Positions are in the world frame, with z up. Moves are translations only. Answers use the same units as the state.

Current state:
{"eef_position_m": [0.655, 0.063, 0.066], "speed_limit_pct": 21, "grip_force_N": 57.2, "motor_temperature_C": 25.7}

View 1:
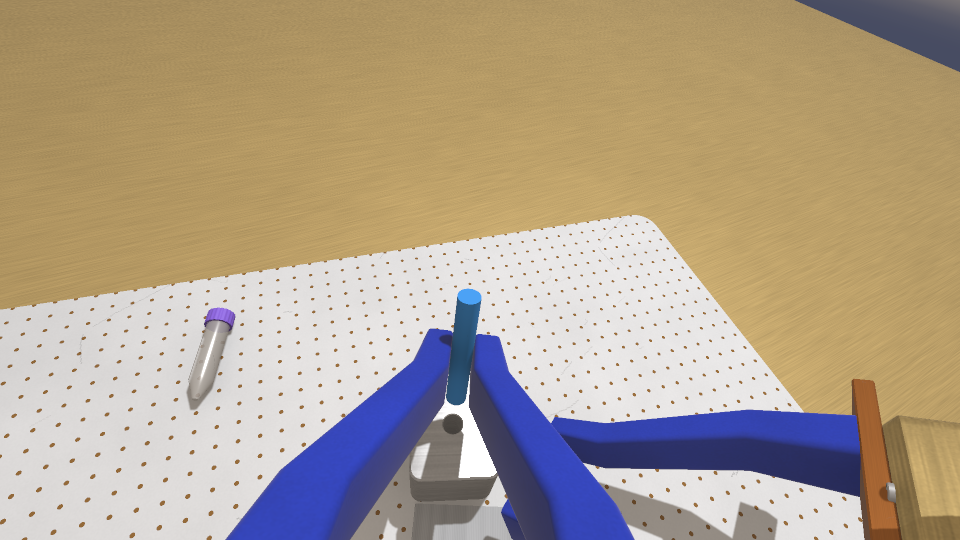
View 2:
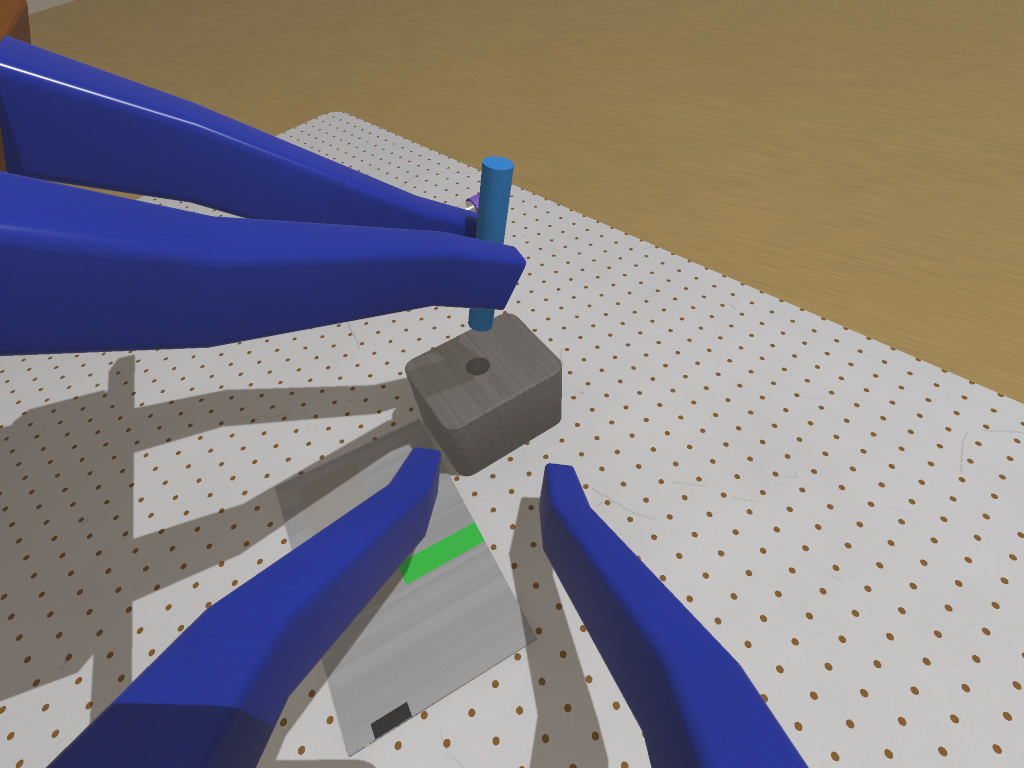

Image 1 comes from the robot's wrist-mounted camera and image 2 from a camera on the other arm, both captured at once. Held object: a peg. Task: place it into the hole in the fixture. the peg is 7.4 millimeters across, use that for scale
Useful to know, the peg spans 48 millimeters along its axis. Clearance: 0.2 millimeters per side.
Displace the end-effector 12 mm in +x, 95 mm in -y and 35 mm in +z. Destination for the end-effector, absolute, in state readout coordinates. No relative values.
[0.667, -0.032, 0.101]
